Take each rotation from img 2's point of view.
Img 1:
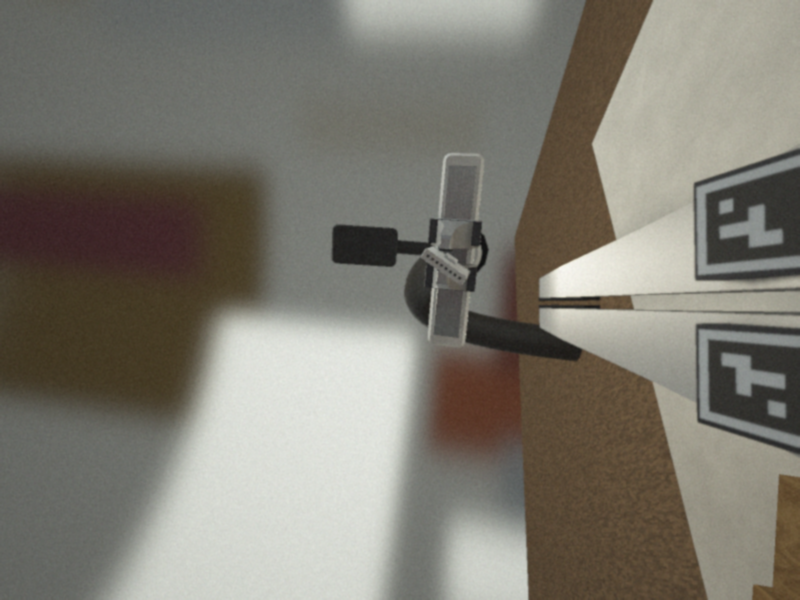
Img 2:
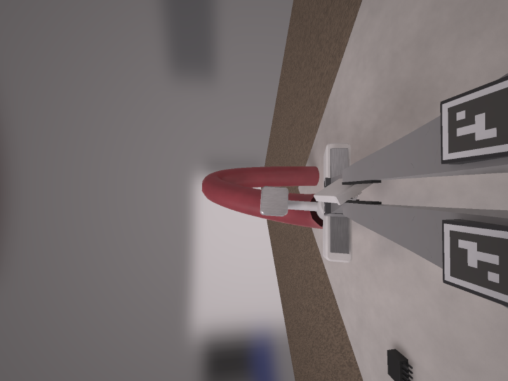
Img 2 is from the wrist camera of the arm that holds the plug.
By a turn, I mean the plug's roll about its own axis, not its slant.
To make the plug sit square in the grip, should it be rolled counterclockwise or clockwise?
Clockwise
